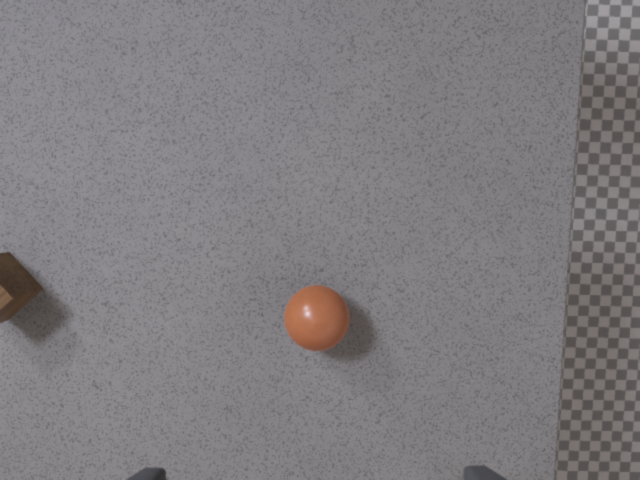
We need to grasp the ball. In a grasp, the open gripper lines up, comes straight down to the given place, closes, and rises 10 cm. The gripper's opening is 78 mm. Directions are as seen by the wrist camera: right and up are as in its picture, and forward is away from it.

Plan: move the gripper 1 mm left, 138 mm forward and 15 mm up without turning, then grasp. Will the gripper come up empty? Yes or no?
Yes
